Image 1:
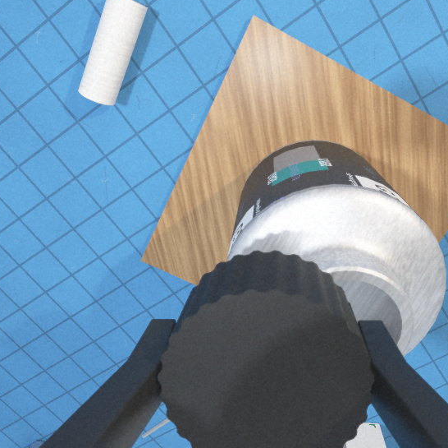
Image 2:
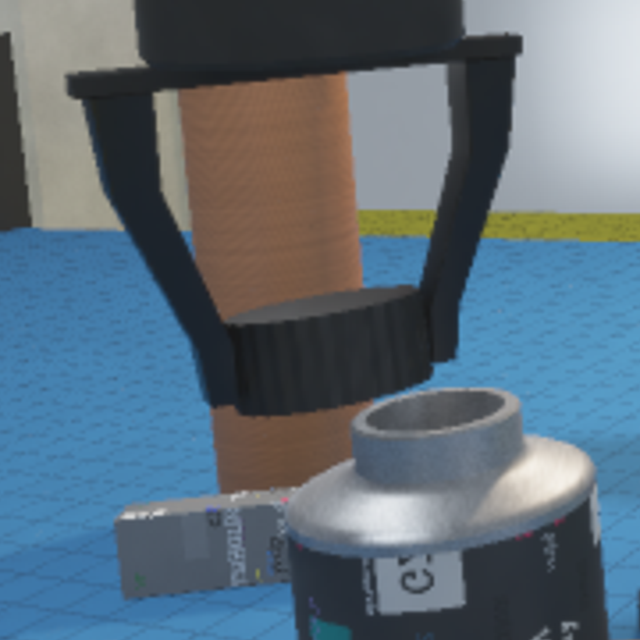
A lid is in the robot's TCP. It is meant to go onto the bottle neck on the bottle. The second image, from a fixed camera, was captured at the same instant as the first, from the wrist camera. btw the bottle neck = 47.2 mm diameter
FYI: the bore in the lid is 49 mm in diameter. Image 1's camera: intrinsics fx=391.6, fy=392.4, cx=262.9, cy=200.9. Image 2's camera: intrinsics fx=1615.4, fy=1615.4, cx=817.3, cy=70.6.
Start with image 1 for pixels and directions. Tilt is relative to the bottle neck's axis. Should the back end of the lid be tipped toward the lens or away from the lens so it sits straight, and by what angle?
Away from the lens, 6°

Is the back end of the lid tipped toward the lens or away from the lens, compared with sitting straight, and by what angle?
Toward the lens, 6°

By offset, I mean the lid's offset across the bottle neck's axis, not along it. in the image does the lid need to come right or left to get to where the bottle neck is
right

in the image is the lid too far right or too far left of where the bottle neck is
too far left

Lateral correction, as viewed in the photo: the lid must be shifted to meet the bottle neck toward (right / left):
Right

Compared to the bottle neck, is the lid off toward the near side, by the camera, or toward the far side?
Toward the near side, 10.3 mm.

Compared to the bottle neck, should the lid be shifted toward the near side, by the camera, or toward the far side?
Toward the far side, 10.3 mm.

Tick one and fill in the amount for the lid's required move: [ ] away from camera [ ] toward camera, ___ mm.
Away from camera, 10.3 mm
